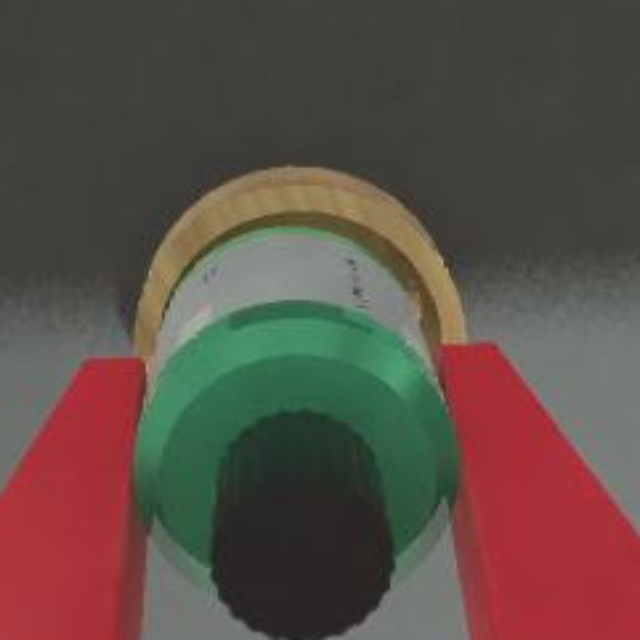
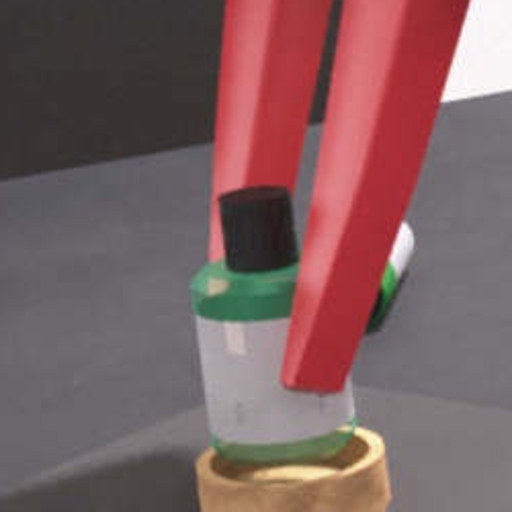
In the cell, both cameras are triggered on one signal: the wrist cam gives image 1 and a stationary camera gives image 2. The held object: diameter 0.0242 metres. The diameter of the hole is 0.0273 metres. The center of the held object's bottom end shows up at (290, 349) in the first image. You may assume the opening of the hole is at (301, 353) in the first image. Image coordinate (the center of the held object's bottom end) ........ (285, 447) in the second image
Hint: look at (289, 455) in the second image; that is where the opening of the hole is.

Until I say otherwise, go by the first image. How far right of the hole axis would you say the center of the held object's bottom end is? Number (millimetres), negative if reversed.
-1.0
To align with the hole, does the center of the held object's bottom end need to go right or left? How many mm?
right, 1.0 mm
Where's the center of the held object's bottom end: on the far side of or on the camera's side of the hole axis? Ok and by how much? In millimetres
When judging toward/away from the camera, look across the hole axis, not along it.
camera's side, 1.1 mm
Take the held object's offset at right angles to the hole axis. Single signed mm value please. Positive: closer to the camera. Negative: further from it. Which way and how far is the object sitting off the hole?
1.1
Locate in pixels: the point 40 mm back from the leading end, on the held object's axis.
(301, 538)
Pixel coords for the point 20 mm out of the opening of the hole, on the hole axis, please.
(307, 430)
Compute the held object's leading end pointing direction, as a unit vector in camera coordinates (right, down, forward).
[-0.07, -0.44, 0.90]
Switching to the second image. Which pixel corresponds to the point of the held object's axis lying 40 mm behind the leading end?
(256, 215)
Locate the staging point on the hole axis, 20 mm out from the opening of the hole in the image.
(275, 340)
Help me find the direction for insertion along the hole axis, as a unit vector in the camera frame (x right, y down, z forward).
[0.13, 0.98, 0.14]
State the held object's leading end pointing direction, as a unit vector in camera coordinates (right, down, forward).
[0.13, 0.98, 0.13]
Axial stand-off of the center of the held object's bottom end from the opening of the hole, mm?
1.9 mm
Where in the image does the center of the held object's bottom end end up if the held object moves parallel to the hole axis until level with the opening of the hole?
(286, 458)
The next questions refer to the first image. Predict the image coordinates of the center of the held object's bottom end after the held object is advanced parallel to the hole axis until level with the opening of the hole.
(290, 343)
